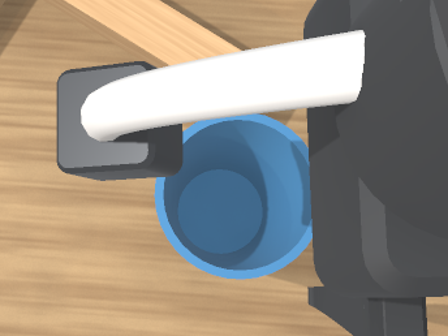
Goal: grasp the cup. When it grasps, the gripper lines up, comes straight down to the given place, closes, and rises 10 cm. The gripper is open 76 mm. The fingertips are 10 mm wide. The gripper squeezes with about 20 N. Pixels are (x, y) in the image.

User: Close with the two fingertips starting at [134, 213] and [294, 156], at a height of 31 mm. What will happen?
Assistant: It's held firmly, and lifts cleanly.
